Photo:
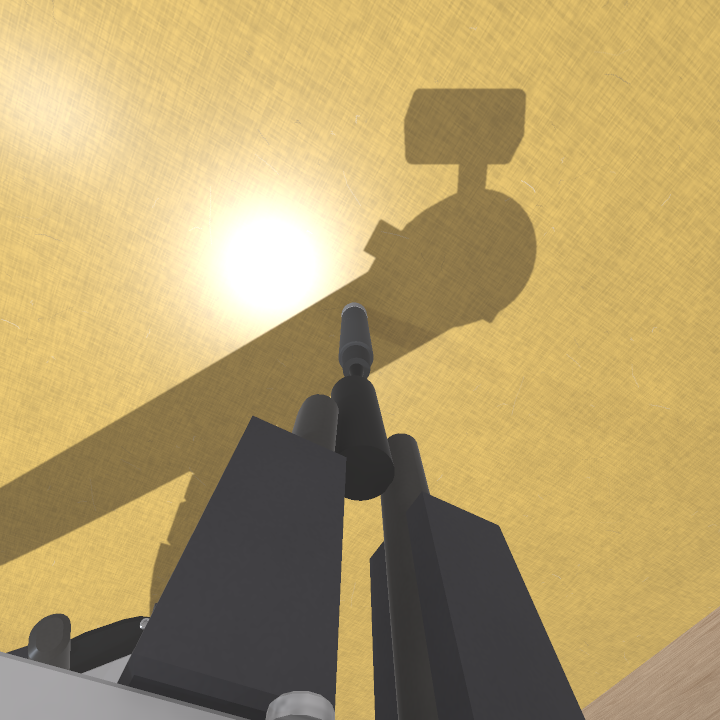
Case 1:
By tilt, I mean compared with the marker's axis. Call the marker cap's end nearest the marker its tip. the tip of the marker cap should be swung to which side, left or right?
right
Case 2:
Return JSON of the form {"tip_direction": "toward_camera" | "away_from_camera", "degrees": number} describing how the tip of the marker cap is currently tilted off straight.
{"tip_direction": "away_from_camera", "degrees": 2}
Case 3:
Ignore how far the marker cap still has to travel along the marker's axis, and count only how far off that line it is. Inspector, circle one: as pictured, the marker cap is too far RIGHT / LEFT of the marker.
Left
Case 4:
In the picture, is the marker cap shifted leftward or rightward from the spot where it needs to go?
It's shifted leftward.
